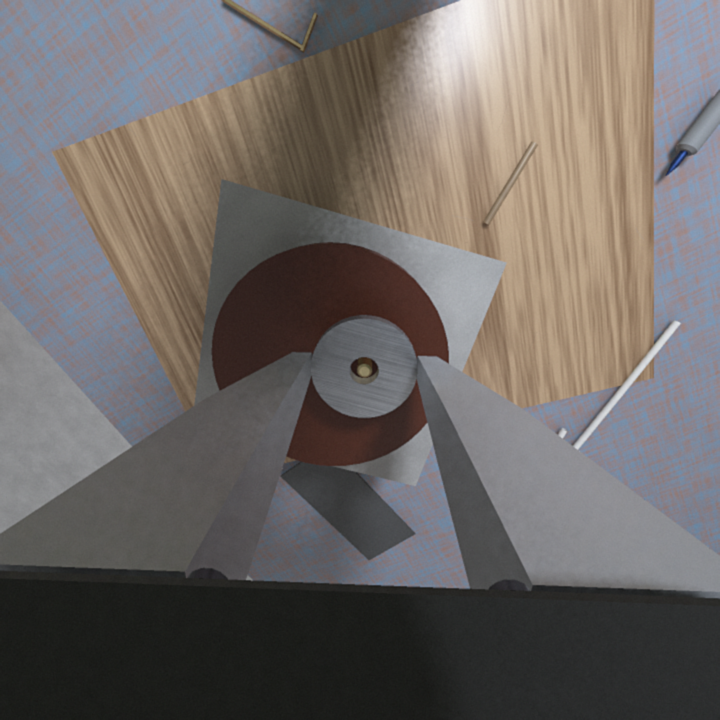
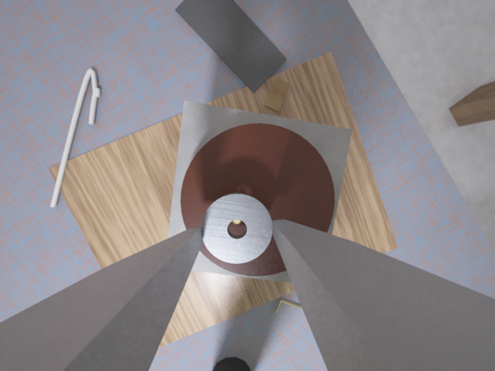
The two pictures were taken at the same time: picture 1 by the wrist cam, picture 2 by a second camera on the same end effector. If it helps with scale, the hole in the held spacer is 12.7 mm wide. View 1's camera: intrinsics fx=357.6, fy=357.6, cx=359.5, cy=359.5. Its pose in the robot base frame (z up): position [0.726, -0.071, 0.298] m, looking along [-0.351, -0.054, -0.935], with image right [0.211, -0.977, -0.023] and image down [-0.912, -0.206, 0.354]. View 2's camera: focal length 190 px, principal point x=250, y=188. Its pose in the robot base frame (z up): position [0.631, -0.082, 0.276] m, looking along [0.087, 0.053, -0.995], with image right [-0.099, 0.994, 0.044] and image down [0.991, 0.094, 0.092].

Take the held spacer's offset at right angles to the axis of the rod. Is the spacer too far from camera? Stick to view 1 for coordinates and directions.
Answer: No

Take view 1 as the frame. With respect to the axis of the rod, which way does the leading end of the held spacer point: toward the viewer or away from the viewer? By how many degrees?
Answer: 0 degrees
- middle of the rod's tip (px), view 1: x=364, y=371
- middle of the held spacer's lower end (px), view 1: x=364, y=365
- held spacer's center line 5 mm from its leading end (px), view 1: x=364, y=369
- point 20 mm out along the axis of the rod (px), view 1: x=364, y=390
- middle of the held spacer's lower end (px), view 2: x=237, y=226
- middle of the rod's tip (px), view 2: x=236, y=220
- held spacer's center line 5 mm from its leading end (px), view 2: x=237, y=228
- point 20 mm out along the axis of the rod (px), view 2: x=235, y=229
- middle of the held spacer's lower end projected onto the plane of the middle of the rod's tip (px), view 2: x=237, y=225
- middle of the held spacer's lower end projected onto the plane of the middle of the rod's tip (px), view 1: x=364, y=363
